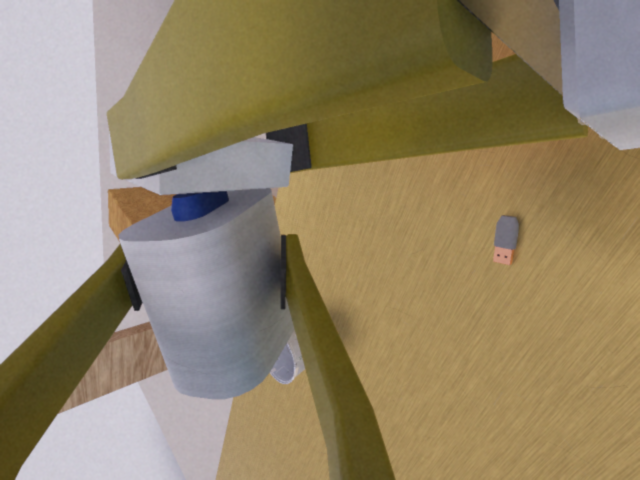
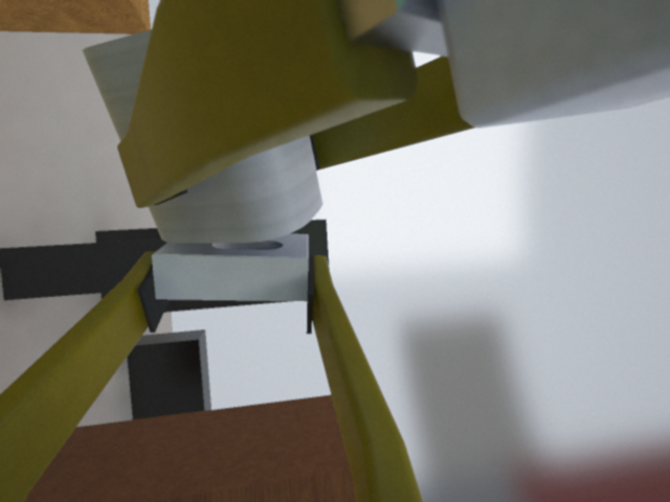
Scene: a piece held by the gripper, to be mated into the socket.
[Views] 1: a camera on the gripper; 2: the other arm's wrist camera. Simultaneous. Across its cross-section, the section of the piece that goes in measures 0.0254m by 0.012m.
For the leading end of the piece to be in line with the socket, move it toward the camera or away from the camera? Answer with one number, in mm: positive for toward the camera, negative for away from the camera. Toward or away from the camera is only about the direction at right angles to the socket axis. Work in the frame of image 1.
1.9

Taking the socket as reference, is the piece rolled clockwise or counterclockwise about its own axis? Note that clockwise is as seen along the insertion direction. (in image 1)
Clockwise

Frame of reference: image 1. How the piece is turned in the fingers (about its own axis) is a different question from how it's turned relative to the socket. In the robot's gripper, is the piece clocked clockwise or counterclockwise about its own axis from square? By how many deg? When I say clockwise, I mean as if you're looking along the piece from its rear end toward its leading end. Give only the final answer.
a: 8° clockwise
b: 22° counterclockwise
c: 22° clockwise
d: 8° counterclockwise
b

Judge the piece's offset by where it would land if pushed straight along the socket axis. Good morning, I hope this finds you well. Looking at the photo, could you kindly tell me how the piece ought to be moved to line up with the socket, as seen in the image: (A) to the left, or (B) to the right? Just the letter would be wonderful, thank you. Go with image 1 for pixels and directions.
B

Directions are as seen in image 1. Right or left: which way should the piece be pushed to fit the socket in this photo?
It should be pushed to the right.

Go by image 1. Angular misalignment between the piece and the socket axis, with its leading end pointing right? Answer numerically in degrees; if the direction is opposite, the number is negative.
-16

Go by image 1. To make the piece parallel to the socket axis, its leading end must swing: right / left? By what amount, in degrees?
Right, 16°
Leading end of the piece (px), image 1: (197, 189)
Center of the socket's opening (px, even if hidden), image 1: (200, 182)
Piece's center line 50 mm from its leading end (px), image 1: (230, 310)
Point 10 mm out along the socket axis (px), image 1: (199, 210)
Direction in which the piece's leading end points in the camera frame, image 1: [-0.15, -0.92, -0.37]
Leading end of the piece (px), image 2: (248, 235)
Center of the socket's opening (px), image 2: (248, 244)
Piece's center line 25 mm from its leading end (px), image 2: (227, 170)
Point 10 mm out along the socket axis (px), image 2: (247, 217)
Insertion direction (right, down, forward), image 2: [-0.05, 0.96, 0.29]
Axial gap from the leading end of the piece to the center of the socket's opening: 2.7 mm
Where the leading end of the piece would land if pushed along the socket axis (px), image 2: (248, 242)
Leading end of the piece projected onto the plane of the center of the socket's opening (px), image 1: (197, 181)
